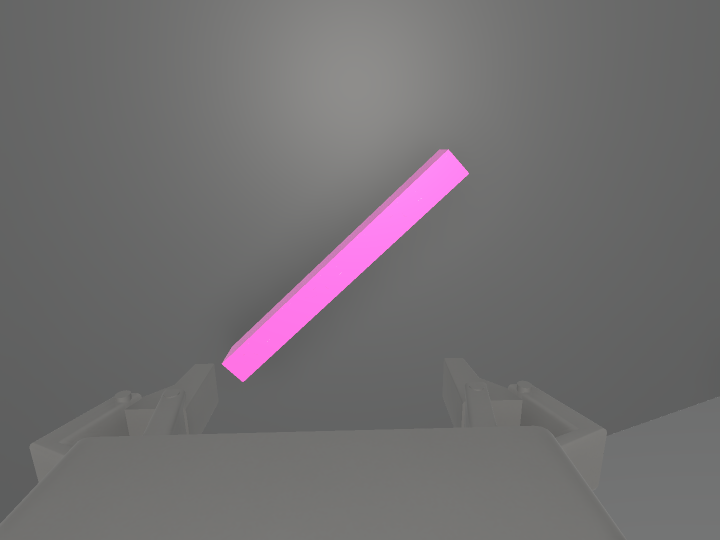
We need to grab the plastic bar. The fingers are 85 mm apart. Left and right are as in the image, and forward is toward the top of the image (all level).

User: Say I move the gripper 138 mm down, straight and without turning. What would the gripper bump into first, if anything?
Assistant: Nothing

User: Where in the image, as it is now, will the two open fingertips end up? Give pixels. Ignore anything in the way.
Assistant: (277, 277) and (402, 275)
